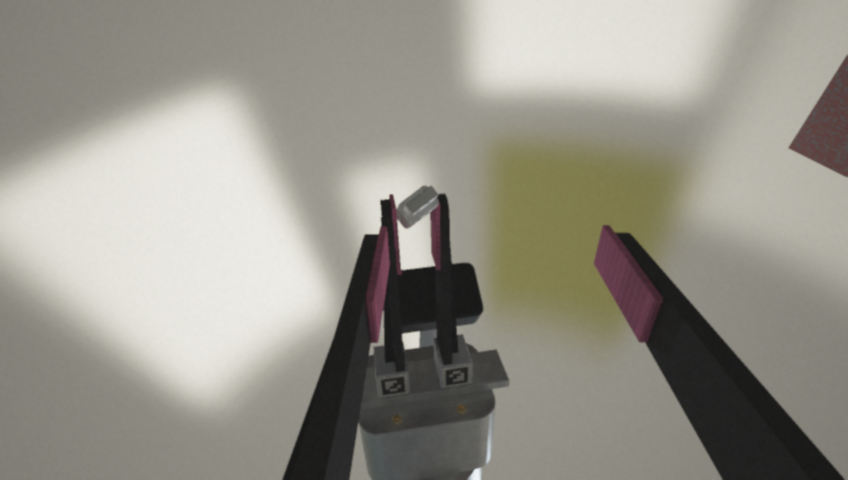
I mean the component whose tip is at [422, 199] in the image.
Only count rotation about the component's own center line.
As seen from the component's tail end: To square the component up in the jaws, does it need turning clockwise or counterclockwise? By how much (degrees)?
31° counterclockwise
